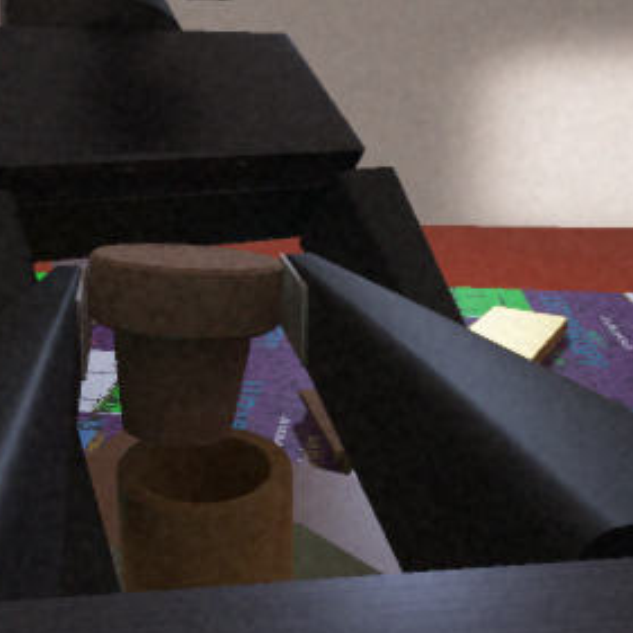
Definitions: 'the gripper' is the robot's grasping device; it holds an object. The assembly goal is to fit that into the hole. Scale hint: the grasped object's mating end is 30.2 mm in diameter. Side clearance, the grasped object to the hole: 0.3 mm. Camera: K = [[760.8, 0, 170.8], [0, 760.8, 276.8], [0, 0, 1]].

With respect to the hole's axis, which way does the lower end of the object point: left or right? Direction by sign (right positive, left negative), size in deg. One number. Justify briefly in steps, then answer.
Lower end at x=176, y=426
30 mm back along its center line: x=184, y=295
If it were straight, that would be at x=171, y=299
The difference has a component of 13.3 px right
At about 4.61 px/mm, that's 13.3 / 4.61 = 2.9 mm
Its upper end leans asin(2.9 / 30) = 6° that way, so its lower end points left
Answer: -6
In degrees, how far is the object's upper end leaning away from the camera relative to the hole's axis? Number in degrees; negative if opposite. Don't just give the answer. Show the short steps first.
If it were straight, the object would be seen about 63° from end-on
It's seen about 70° from end-on
Its upper end leans 70 - 63 = 7° away from the camera, so its lower end points towards the camera
Answer: 7
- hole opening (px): x=203, y=465
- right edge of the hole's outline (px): x=271, y=463
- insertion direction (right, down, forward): [0.04, 0.96, 0.27]
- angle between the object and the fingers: 98 degrees
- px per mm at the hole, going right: 4.4
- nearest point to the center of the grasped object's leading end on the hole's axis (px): x=202, y=427
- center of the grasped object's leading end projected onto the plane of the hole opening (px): x=178, y=464
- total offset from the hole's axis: 5.7 mm
